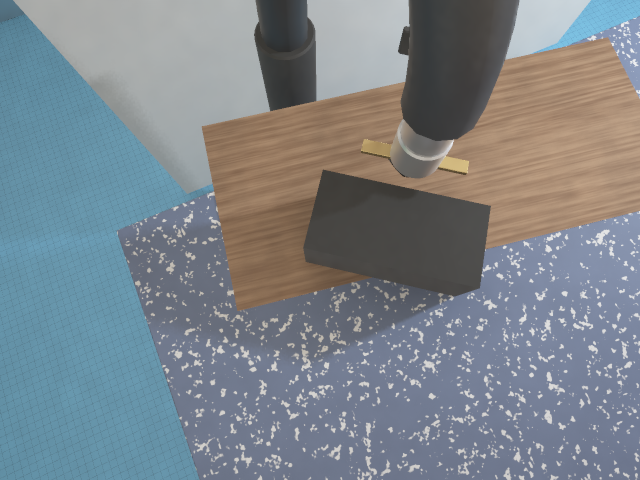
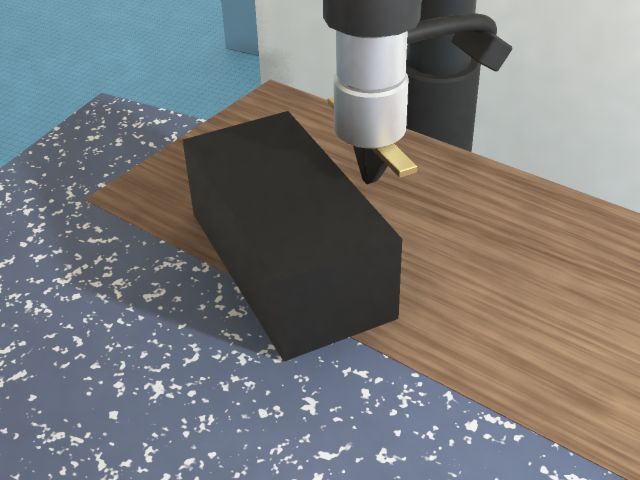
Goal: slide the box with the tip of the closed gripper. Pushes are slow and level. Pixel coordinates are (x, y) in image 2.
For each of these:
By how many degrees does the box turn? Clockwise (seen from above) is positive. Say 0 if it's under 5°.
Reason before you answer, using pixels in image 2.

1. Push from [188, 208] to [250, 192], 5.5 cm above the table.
Center of mass: [286, 225]
Looking along the push, its line passes 3.3 cm left of the center of mass.
Pushing on the left turns it clockwise.
Answer: 11
